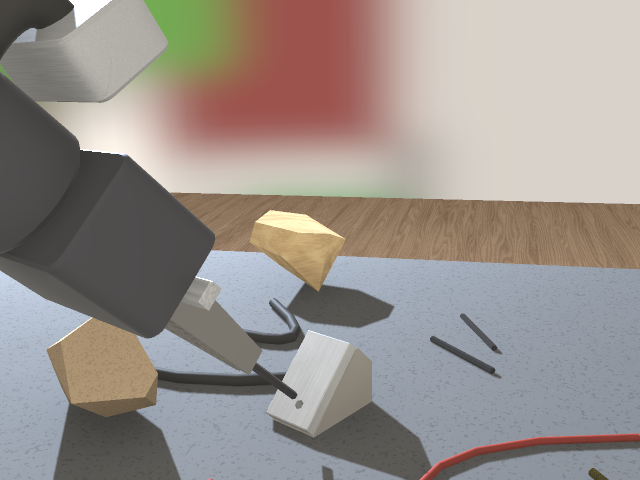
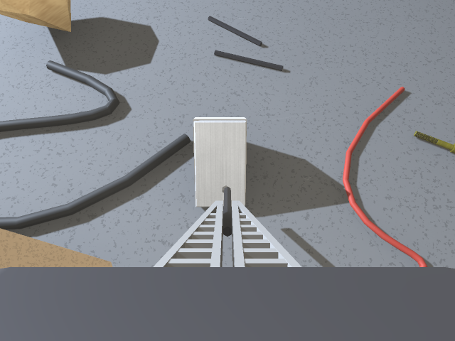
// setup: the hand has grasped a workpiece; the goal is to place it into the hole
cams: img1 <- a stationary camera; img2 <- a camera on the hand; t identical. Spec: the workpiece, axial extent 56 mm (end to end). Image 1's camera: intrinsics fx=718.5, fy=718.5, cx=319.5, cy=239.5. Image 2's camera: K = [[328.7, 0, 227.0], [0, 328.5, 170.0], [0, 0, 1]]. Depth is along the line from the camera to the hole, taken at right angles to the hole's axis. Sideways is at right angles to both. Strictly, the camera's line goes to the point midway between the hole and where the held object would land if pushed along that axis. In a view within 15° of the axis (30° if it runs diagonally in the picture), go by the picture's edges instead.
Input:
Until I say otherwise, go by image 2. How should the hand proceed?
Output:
Shift the workpiece 0.8 mm to the left and 1.8 mm further from the camera. Then guide it straight in.
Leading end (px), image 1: (294, 395)
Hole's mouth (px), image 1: (299, 404)
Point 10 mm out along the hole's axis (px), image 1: (288, 396)
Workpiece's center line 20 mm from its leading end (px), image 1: (271, 379)
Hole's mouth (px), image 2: (225, 189)
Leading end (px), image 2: (227, 190)
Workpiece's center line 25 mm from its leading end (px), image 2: (227, 205)
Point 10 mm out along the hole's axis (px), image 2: (226, 194)
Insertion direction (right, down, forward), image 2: [-0.03, -0.22, 0.98]
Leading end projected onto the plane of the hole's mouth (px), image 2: (227, 186)
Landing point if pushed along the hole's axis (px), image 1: (301, 401)
